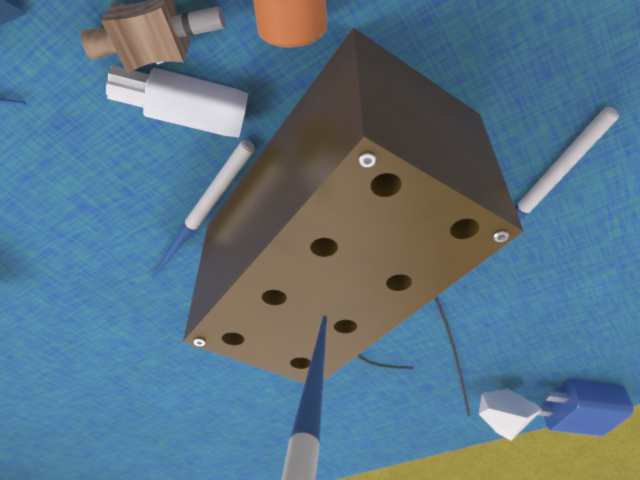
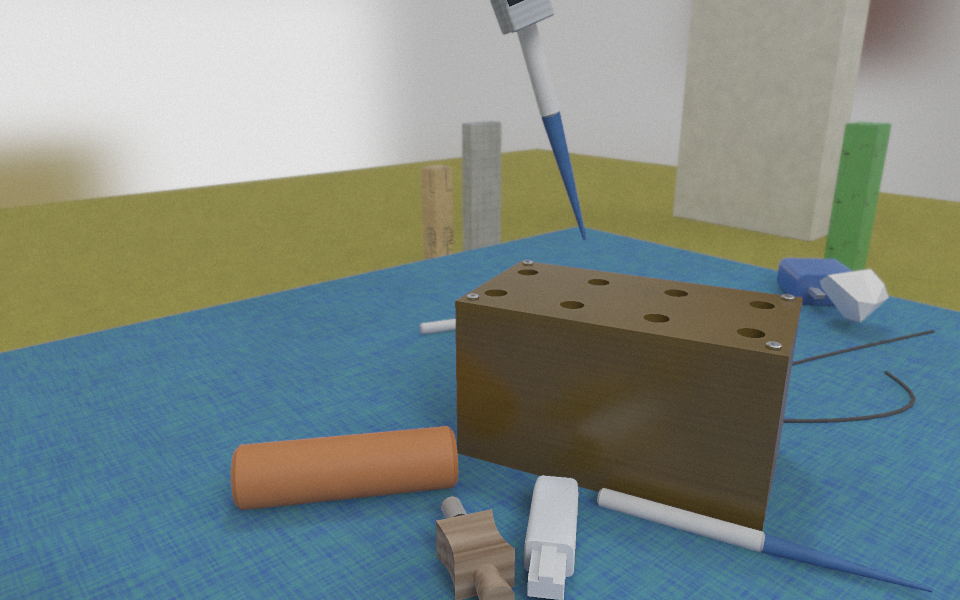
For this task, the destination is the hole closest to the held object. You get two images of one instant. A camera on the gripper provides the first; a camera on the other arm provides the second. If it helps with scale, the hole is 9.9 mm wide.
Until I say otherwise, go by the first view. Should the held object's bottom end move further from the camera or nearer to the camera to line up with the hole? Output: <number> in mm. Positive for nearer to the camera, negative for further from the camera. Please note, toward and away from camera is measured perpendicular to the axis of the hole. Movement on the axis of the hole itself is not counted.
4.1

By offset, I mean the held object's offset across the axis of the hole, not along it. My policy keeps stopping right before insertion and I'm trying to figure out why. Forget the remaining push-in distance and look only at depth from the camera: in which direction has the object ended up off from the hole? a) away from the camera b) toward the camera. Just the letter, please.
a

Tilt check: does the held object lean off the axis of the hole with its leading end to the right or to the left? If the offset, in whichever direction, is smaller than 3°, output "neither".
Right

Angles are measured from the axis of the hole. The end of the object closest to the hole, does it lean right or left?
It leans right.

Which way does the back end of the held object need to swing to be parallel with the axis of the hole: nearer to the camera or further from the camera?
Further
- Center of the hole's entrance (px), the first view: (324, 247)
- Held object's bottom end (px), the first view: (324, 317)
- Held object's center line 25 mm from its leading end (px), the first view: (316, 368)
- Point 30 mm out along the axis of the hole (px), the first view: (324, 316)
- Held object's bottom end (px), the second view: (584, 239)
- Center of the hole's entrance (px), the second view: (572, 304)
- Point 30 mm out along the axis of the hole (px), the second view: (575, 233)
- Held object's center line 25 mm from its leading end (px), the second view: (568, 181)
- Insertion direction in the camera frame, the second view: [0.00, 0.95, 0.32]
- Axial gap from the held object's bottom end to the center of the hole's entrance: 27.3 mm
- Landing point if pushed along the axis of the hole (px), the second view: (581, 304)
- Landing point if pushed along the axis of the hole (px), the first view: (324, 255)

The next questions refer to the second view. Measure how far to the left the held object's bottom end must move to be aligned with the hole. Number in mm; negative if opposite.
3.9

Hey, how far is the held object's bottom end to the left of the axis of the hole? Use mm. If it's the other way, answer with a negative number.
-3.9

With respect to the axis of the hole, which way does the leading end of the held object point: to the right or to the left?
Right

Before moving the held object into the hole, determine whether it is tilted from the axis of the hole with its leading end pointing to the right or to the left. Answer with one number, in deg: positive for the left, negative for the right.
-16.5
